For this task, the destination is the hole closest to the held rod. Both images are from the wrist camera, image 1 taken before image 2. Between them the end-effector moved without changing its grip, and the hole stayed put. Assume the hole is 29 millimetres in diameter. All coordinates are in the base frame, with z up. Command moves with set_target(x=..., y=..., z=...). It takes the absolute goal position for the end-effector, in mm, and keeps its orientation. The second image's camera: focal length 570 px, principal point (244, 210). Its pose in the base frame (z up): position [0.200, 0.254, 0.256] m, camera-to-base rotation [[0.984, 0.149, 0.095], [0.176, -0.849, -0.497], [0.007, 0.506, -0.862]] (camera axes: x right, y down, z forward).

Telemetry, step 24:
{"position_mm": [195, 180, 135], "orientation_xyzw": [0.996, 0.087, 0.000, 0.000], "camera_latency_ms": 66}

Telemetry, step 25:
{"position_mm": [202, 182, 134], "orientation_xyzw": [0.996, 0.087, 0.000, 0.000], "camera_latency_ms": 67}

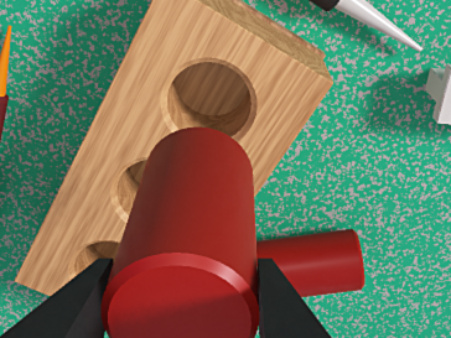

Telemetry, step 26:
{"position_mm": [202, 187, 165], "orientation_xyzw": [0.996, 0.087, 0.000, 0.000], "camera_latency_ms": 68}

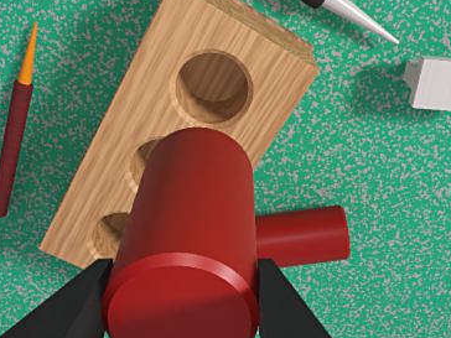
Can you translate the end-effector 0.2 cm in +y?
set_target(x=202, y=189, z=165)
